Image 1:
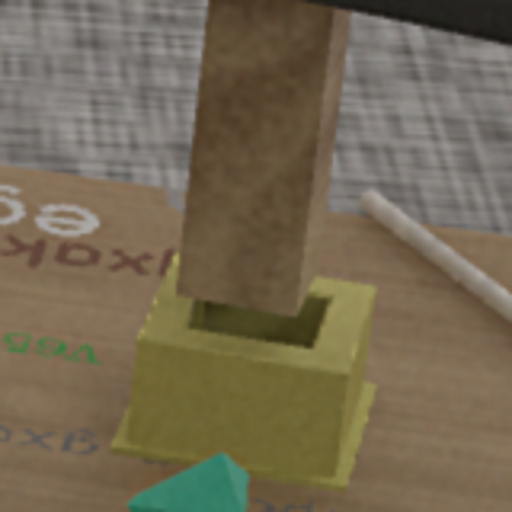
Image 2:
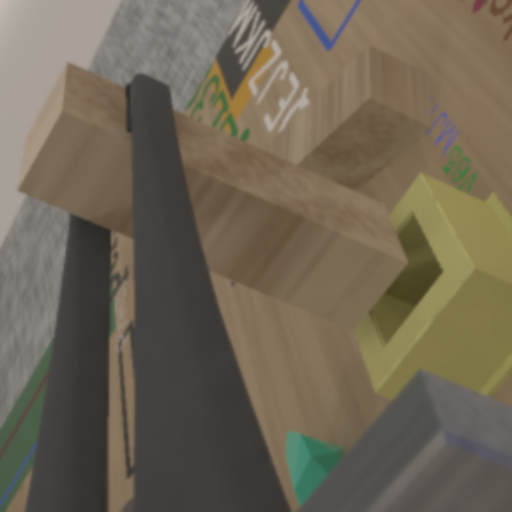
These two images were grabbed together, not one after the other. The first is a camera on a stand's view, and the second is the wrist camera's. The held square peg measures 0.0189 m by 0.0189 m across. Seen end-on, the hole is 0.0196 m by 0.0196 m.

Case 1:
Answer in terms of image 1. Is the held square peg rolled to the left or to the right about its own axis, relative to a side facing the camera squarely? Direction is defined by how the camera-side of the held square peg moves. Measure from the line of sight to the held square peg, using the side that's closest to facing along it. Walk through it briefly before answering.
Across its tip, its midline runs from [188, 270] to [307, 292]
Square to the camera, that would run from [187, 274] to [308, 288]
So it's rolled about 9° to the left
Final answer: Left
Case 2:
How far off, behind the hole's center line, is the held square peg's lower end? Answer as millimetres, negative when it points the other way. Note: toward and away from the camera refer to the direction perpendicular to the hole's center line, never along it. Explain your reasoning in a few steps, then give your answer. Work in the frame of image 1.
Image 1: tip at [247, 281], hole at [259, 310]
Image 2: tip at [369, 266], hole at [397, 277]
Let g be the gap along the axis, d the offset away from image 1's camera, and s the offset to the right in image 1
s ≈ -2.3 mm
In image 1 it looks 4.3 mm out along the axis: 0.9 g + 0.43 d = 4.3
In image 2 it looks 0.3 mm across the axis (down is positive): -0.93 d + 0.36 s = 0.3
Solving: g = 5.4 mm, d = -1.2 mm
Final answer: -1.2
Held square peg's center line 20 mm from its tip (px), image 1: [261, 163]
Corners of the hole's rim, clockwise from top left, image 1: [208, 275], [330, 295], [312, 347], [186, 326]
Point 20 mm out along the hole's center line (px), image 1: [273, 193]
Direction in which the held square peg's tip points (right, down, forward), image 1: [-0.12, 0.90, 0.41]
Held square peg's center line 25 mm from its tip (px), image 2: [262, 220]
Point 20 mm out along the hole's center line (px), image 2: [313, 240]
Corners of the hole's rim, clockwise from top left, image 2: [411, 213], [441, 271], [383, 345], [359, 282]
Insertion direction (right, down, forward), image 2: [0.89, 0.41, 0.21]
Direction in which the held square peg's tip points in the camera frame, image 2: [0.89, 0.41, 0.21]
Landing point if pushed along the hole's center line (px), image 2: [391, 275]
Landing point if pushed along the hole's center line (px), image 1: [244, 312]
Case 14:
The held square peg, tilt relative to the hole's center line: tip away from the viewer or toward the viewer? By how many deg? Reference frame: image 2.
0 degrees
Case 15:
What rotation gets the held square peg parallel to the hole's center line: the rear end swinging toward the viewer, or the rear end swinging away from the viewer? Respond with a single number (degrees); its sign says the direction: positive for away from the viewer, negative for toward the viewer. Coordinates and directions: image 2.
0
